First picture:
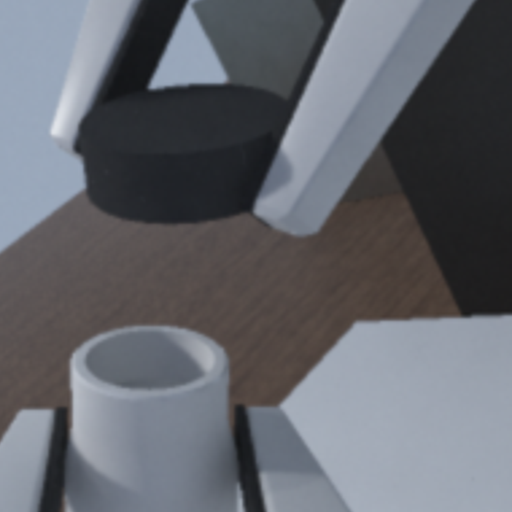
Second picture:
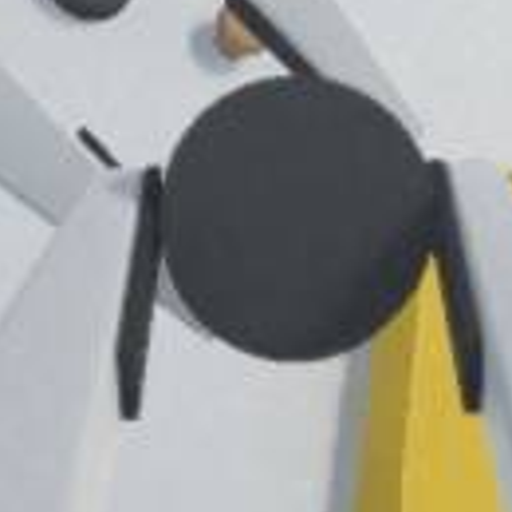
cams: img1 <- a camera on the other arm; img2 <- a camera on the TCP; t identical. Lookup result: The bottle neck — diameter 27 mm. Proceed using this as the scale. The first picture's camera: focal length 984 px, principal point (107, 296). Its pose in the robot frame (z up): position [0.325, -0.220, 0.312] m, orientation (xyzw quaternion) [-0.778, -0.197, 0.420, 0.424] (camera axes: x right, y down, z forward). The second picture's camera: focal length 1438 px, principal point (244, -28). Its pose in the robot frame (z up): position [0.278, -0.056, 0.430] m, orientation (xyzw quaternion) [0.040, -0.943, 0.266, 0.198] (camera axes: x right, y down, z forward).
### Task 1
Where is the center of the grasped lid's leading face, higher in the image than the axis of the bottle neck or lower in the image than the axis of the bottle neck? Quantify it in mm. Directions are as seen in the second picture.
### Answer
lower, 7.2 mm
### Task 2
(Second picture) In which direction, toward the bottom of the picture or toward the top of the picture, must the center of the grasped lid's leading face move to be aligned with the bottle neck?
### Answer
up
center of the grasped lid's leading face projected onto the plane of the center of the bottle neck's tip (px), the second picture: (280, 241)
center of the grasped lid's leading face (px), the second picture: (292, 227)
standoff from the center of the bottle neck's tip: 30.1 mm
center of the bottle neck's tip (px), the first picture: (149, 358)
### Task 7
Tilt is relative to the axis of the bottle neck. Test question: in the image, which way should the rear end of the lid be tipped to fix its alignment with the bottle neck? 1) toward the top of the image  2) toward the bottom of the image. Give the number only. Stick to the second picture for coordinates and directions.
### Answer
2
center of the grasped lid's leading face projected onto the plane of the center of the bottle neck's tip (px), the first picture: (188, 348)
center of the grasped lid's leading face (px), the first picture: (188, 181)
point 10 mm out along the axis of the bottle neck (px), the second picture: (300, 184)
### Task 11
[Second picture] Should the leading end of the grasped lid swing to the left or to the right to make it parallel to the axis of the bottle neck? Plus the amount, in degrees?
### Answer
0°
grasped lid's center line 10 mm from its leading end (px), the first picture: (183, 122)
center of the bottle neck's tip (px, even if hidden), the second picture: (295, 191)
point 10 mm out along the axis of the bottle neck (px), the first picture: (148, 304)
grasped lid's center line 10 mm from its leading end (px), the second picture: (297, 211)
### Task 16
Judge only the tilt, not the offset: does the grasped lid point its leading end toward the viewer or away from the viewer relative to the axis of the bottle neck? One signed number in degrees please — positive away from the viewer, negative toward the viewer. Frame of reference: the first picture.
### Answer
5
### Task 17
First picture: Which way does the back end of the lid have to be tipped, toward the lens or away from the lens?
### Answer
Away from the lens
